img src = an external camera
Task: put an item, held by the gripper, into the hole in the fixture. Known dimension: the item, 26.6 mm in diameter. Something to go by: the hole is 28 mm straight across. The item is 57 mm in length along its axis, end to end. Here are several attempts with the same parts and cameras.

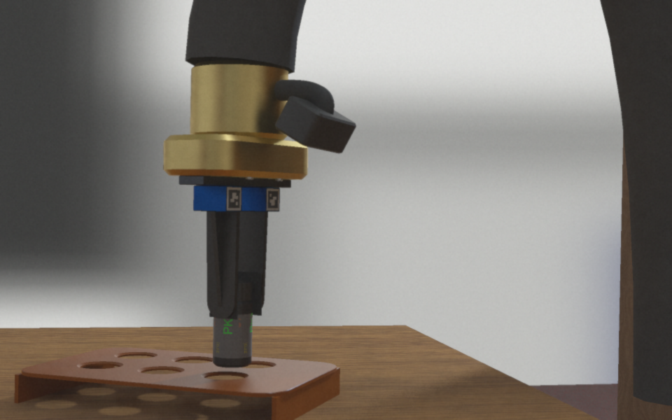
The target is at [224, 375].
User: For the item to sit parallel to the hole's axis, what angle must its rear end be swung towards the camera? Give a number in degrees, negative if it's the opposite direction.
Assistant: 0
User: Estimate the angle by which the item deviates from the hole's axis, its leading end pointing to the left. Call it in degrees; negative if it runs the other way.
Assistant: 0
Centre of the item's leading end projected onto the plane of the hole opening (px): [232, 372]

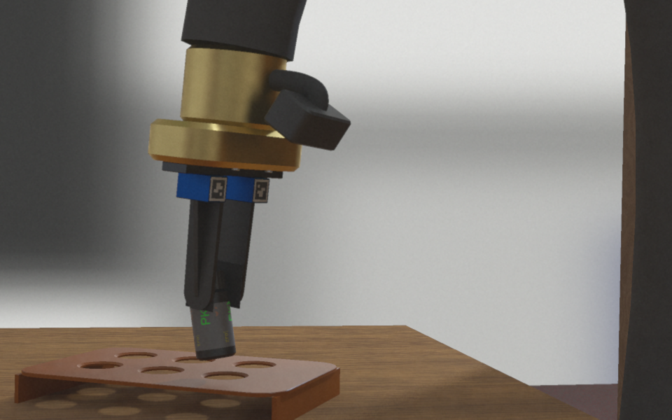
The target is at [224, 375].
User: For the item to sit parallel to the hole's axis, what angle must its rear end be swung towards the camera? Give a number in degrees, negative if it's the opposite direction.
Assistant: 7
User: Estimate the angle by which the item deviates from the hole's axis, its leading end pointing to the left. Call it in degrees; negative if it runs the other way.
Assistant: -9
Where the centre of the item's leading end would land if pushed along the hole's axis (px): [216, 377]

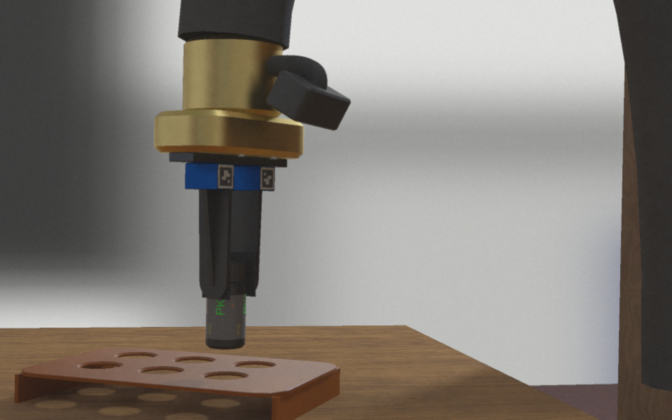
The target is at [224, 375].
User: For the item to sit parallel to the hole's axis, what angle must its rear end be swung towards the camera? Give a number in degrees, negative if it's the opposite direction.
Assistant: 0
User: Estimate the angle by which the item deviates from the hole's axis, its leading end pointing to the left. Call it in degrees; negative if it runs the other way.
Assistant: 0
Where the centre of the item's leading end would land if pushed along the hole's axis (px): [224, 375]

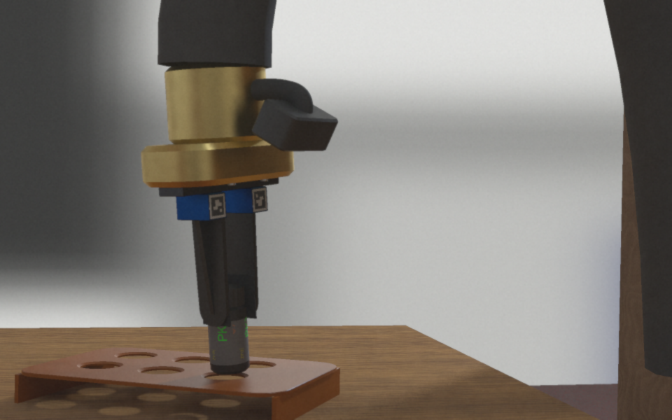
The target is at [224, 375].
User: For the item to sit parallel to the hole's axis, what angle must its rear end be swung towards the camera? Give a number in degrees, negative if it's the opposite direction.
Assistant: -4
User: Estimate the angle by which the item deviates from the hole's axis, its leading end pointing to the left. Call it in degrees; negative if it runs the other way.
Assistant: -4
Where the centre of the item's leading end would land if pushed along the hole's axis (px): [230, 374]

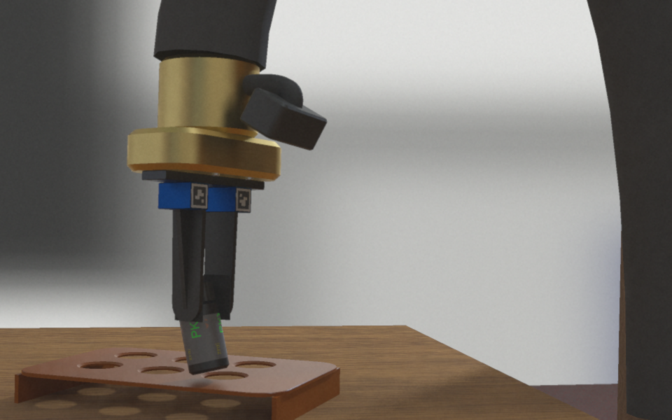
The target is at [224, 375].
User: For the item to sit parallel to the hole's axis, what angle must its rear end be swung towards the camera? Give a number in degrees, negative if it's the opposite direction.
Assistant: 10
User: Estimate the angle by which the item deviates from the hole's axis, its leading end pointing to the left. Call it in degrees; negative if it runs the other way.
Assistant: -12
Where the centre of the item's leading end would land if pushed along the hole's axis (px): [209, 380]

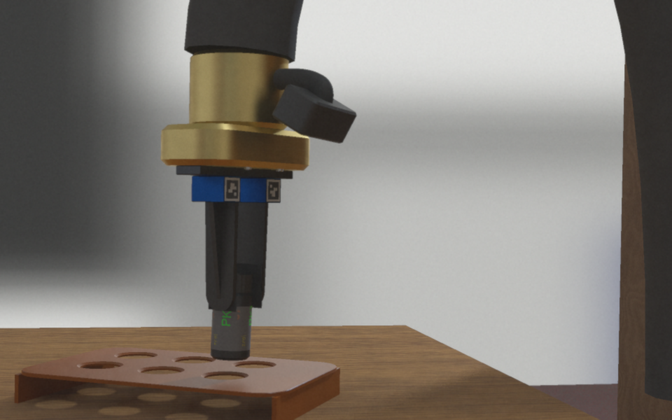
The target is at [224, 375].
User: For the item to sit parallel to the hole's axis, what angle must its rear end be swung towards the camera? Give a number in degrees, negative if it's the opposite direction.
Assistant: 2
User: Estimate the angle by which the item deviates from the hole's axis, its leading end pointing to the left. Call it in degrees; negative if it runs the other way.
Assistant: 2
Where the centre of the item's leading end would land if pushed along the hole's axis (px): [229, 374]

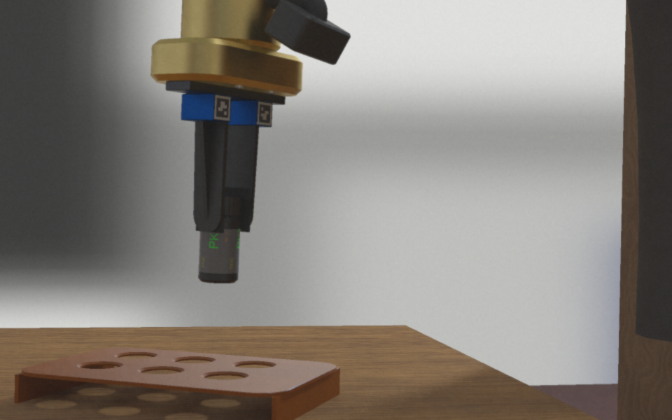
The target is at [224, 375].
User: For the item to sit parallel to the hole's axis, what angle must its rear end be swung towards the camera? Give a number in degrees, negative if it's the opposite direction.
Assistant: -1
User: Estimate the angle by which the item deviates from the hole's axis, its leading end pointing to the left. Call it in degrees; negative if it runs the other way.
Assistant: 1
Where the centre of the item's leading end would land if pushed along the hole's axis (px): [216, 376]

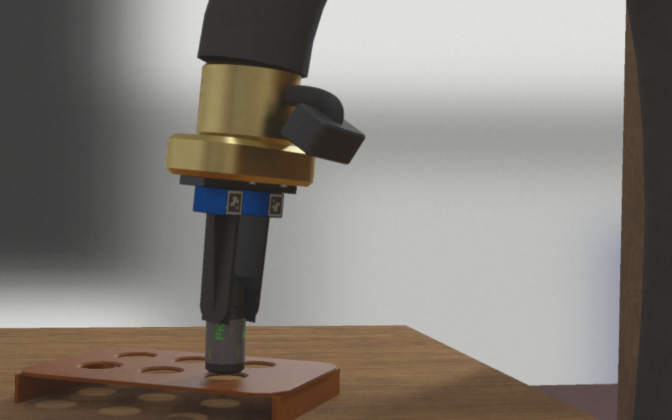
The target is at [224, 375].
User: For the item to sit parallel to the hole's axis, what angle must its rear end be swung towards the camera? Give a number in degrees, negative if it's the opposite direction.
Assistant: 0
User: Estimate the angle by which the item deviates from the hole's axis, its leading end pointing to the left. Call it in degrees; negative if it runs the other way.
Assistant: 0
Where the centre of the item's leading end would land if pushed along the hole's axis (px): [224, 375]
